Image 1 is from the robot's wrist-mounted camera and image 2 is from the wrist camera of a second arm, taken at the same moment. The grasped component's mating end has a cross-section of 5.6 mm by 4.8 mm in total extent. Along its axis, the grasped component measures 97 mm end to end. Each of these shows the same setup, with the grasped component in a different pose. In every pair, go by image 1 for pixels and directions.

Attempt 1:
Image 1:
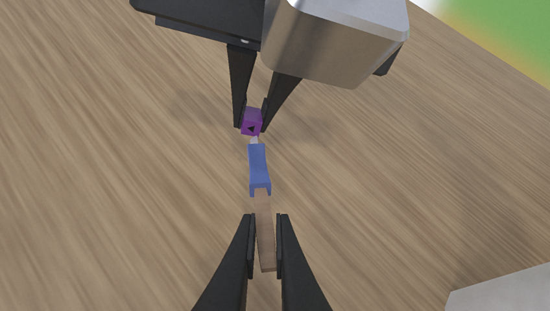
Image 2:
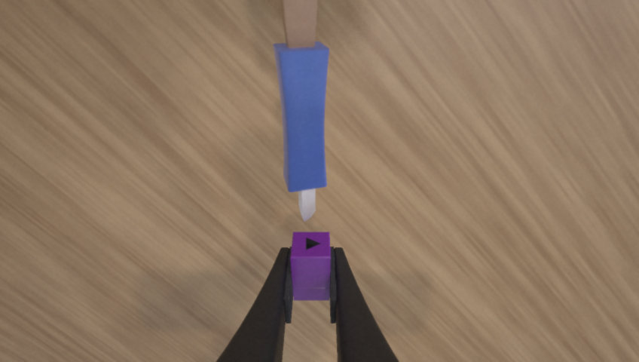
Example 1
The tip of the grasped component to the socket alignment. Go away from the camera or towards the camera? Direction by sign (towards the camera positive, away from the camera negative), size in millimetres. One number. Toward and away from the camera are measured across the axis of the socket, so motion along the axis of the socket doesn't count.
0
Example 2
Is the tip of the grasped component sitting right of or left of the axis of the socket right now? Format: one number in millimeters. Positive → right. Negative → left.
+1
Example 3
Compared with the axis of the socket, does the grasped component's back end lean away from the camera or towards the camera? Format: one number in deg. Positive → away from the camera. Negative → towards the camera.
0
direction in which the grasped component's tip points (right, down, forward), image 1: [-0.12, -0.58, 0.80]

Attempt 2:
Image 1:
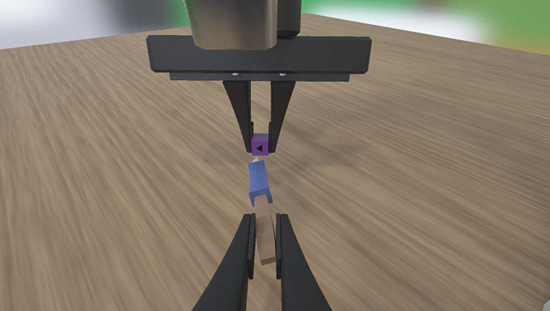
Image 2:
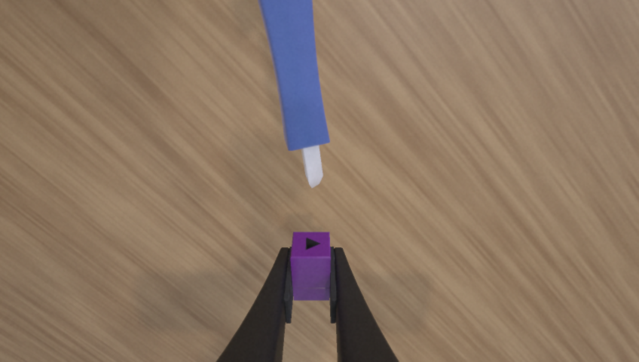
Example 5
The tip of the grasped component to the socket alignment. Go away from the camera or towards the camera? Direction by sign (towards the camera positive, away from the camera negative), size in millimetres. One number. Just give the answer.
0
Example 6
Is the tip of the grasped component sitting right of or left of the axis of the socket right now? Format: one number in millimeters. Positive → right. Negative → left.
-1
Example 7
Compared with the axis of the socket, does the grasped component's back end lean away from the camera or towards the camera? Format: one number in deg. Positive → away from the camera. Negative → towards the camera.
+1
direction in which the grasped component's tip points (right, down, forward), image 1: [-0.11, -0.38, 0.92]

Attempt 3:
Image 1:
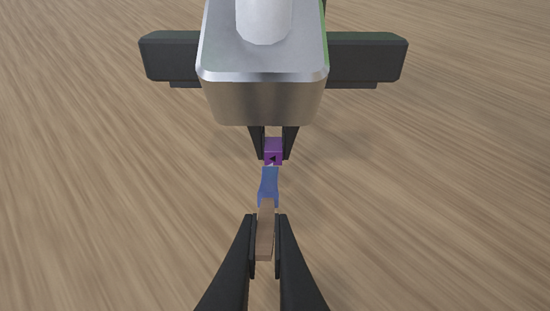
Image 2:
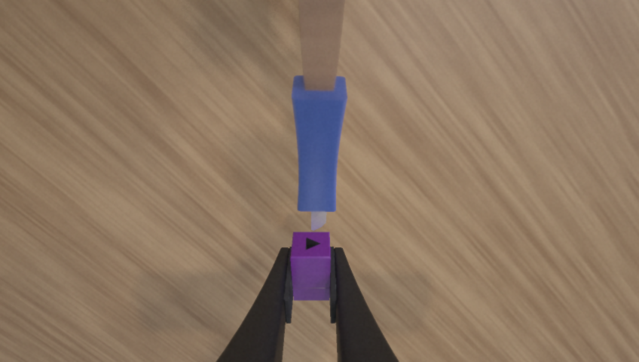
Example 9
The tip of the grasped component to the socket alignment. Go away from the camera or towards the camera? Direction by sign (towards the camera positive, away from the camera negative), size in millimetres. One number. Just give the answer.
+1
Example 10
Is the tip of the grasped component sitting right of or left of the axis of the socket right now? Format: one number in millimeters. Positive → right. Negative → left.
-2
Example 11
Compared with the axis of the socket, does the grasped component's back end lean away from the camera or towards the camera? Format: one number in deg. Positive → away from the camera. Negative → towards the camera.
-12
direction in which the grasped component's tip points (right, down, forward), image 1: [0.01, -0.32, 0.95]

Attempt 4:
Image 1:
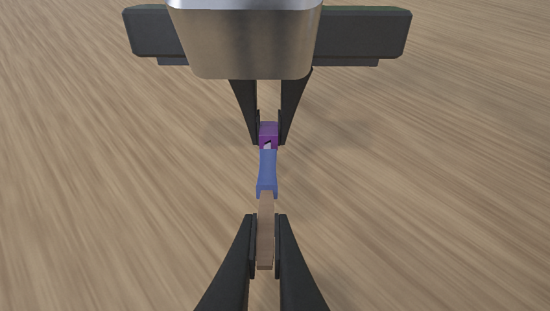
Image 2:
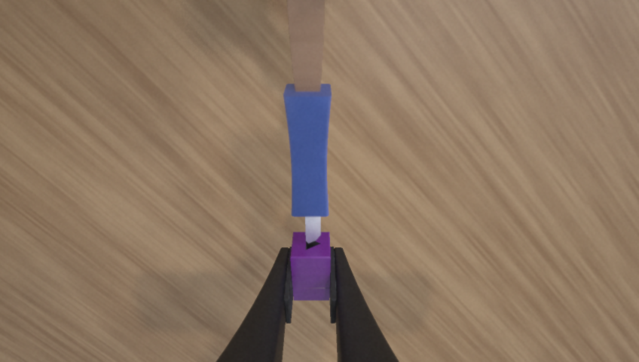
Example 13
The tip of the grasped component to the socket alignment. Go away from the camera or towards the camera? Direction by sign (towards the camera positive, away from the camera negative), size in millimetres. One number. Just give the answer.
0
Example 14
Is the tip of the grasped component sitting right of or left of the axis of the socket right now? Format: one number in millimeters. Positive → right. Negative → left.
0
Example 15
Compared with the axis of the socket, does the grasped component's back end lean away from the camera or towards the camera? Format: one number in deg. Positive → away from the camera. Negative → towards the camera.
0
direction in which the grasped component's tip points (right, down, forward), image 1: [-0.01, -0.52, 0.85]

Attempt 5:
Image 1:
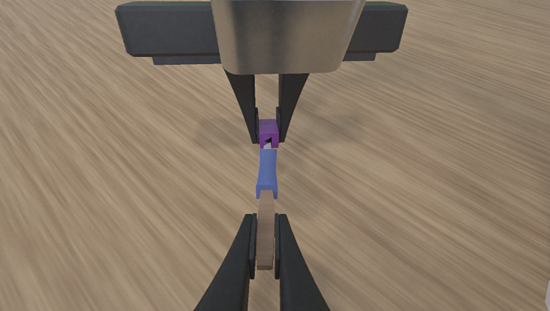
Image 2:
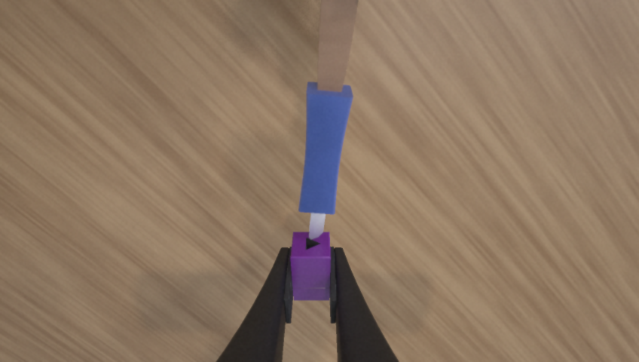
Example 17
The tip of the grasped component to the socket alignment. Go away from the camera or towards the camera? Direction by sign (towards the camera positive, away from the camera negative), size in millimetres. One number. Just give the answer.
+2
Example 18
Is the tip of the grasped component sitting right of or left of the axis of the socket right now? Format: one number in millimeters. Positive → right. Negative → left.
-1
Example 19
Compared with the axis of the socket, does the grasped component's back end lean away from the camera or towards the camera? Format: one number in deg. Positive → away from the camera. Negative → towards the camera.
-1
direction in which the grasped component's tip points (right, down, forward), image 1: [-0.01, -0.52, 0.85]
